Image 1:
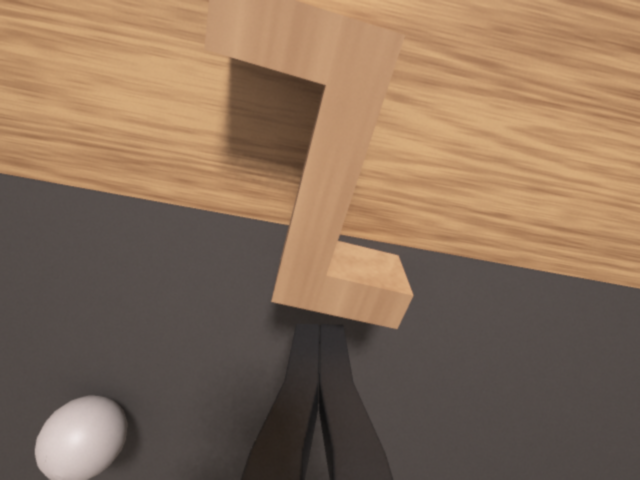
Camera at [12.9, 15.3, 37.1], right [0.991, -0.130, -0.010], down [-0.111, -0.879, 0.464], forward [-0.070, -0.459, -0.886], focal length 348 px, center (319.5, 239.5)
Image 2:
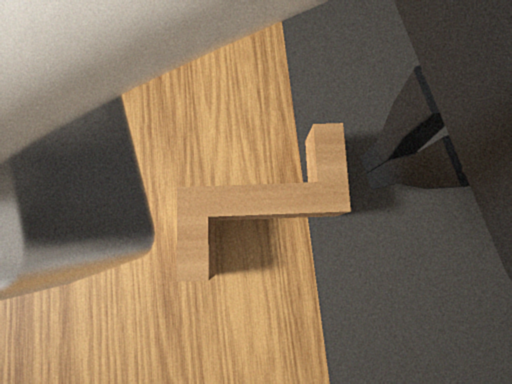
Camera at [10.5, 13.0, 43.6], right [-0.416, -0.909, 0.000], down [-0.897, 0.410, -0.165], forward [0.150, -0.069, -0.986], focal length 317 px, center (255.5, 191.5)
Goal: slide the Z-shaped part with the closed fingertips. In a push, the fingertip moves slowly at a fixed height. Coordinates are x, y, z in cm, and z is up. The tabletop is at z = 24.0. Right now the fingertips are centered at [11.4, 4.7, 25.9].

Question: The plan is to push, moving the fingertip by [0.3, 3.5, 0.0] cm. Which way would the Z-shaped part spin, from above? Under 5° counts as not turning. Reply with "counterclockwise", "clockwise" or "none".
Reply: none

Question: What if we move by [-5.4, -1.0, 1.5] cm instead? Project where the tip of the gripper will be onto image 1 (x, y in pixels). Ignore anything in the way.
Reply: [193, 395]

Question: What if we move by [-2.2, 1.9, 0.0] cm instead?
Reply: [259, 310]

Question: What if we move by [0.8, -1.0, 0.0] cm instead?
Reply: [341, 354]

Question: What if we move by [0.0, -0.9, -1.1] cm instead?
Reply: [322, 337]
